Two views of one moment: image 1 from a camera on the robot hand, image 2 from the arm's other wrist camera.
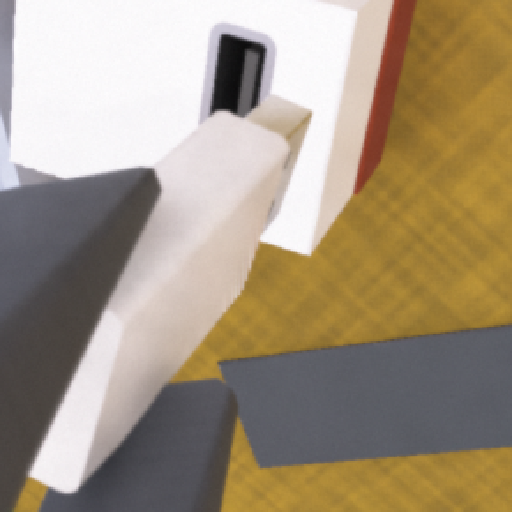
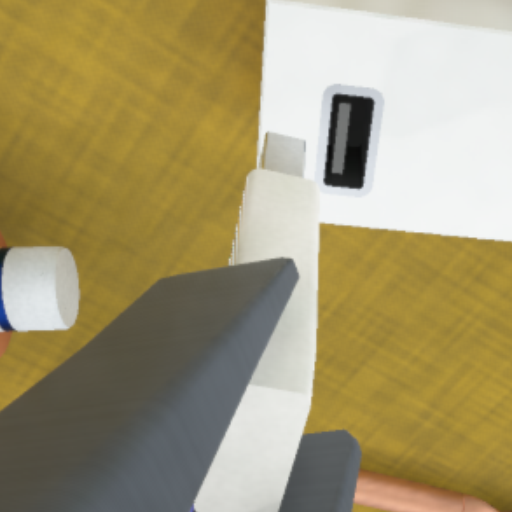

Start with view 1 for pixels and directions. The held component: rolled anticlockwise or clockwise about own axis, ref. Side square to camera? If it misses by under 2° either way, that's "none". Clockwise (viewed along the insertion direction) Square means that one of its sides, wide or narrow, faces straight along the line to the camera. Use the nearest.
anticlockwise
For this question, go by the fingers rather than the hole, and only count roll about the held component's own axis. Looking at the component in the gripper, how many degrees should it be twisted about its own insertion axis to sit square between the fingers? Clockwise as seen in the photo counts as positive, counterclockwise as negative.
-30°
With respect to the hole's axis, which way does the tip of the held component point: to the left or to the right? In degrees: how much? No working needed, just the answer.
0°
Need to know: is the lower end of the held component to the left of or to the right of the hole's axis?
right
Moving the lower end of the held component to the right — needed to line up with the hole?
no
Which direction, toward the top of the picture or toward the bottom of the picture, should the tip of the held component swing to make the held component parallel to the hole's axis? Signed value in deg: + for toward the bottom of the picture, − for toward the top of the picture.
-2
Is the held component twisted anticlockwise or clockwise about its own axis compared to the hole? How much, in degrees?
clockwise, 8°
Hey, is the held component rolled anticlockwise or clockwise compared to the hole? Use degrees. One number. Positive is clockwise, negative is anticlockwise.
8
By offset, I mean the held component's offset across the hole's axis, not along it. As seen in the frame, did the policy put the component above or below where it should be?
Below
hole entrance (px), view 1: [235, 94]
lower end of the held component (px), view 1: [275, 155]
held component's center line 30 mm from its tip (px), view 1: [141, 296]
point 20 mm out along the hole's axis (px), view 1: [156, 168]
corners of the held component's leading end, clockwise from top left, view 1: [271, 91], [315, 110], [278, 216], [237, 198]
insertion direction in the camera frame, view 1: [0.29, -0.46, 0.84]
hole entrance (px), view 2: [348, 142]
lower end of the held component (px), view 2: [275, 180]
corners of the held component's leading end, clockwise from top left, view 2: [266, 129], [306, 139], [284, 227], [246, 219]
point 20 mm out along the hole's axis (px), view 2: [350, 225]
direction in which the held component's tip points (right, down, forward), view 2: [-0.08, -0.64, 0.77]
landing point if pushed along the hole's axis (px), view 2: [280, 136]
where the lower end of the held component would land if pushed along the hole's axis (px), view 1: [311, 114]
